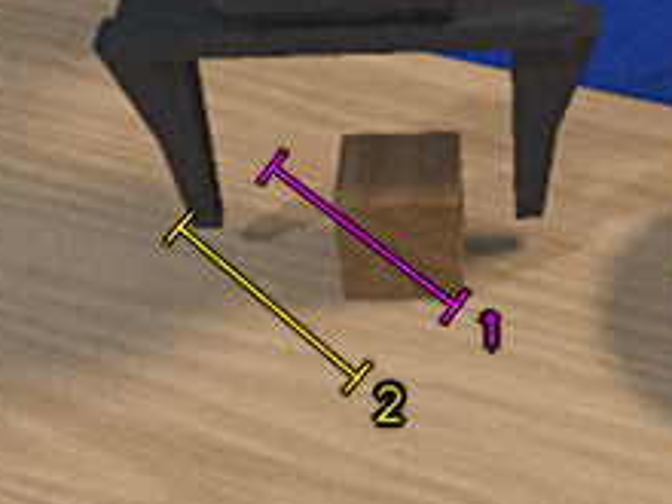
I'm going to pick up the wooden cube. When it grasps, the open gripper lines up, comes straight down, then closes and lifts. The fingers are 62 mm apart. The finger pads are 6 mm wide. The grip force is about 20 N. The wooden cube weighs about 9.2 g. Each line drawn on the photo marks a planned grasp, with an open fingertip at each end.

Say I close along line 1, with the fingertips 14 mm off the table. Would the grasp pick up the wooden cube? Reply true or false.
false
